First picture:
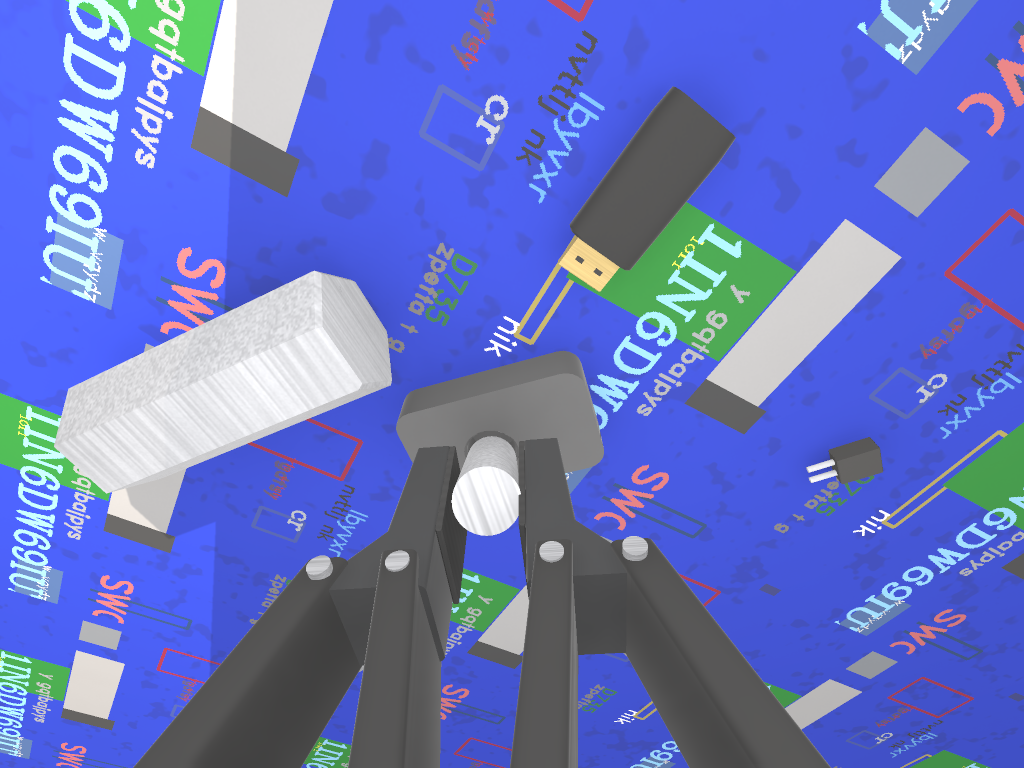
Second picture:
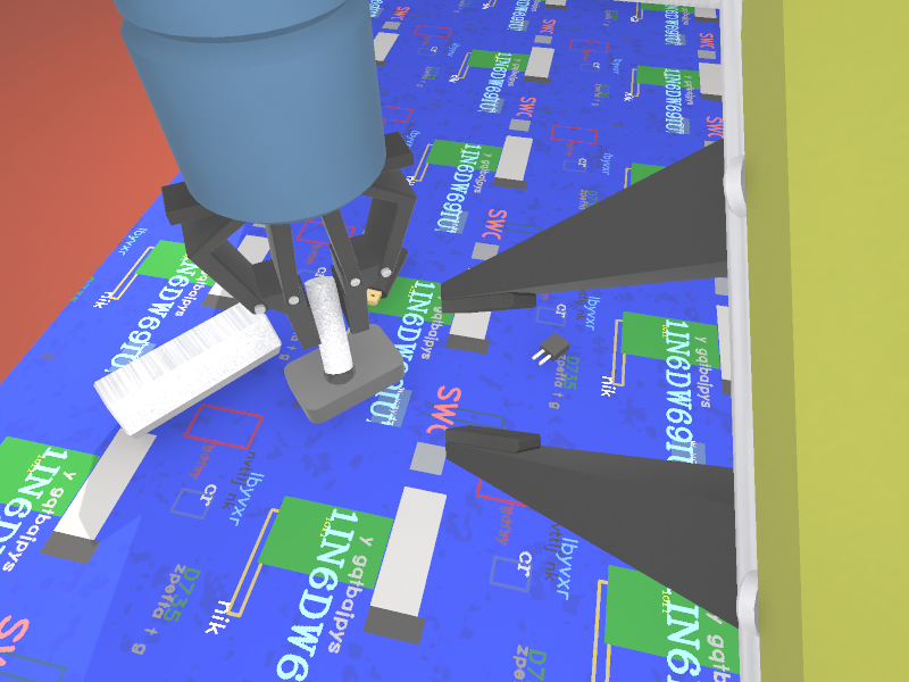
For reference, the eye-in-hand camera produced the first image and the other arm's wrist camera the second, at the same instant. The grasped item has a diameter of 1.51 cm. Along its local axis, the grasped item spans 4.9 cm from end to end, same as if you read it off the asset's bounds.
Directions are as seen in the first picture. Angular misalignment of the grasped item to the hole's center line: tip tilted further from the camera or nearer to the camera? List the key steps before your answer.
If it were straight, the grasped item would be seen about 40° from end-on
It's seen about 10° from end-on
Its back end leans 40 - 10 = 30° nearer to the camera, so its tip points further from the camera
Final answer: further

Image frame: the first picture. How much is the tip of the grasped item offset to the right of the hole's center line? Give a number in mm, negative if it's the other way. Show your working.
Tip at (491, 460), hole at (491, 452)
Gap along the axis ≈ 3.8 mm
Pushed straight in, it lands at (492, 452)
Its miss has a component of 0.7 px to the right
Scale that way ≈ 3.21 px/mm
Offset = 0.7 / 3.21 = 0.2 mm
Final answer: 0.2
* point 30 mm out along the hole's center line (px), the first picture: (486, 524)
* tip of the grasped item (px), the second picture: (338, 367)
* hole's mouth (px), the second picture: (339, 372)
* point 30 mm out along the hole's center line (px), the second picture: (330, 337)
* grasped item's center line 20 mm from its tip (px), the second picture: (331, 333)
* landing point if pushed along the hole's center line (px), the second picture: (340, 372)
